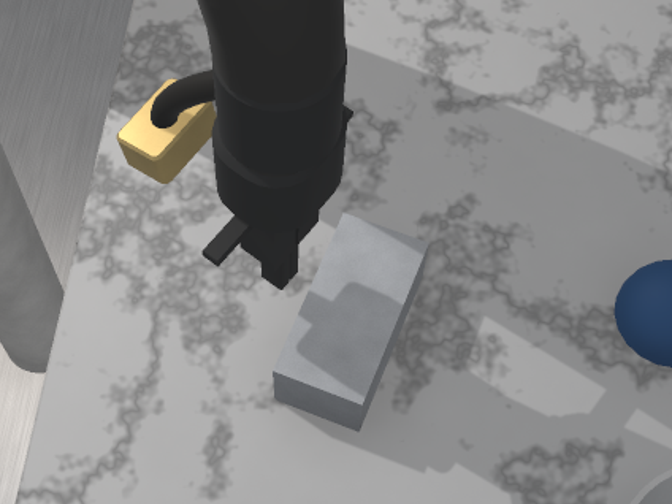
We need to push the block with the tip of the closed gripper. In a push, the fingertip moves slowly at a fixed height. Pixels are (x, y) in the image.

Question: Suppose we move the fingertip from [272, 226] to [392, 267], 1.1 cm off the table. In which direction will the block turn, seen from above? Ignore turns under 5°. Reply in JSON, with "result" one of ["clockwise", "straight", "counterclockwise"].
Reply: {"result": "clockwise"}
